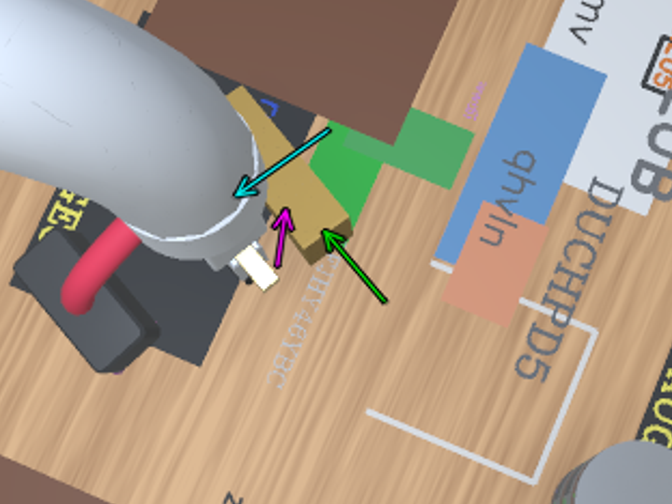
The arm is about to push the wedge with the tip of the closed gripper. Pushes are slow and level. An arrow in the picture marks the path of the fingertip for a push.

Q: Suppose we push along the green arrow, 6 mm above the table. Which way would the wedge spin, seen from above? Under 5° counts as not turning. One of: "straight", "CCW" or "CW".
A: straight
